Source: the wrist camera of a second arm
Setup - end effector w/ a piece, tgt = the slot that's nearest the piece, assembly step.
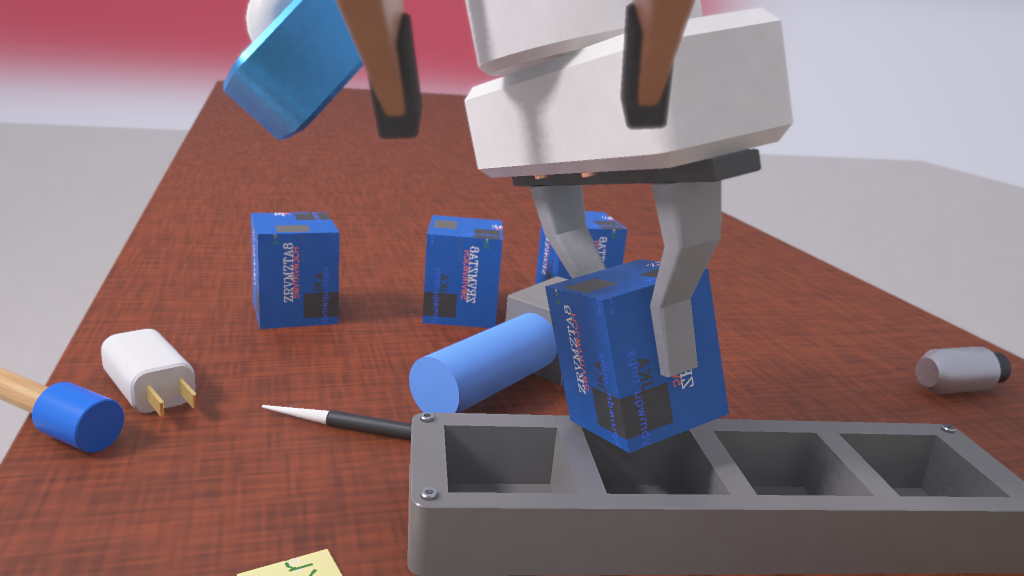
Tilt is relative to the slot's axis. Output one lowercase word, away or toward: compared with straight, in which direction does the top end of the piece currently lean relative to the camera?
away
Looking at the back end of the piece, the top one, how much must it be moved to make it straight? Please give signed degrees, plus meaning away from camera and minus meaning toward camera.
-4°
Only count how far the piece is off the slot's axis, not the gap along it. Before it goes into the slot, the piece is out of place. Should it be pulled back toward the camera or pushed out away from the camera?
Pulled back
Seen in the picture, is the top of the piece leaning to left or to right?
left
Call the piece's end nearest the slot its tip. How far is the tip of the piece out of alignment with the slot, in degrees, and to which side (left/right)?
17 degrees, right
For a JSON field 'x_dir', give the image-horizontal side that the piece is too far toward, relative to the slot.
left
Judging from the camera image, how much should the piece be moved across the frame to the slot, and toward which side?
4.1 mm toward the right
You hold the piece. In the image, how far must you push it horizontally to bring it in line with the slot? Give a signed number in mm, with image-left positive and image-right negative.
-4.1 mm
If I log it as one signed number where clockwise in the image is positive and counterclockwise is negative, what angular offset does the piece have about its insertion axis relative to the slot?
-18°
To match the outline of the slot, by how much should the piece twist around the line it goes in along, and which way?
Clockwise, 18°.
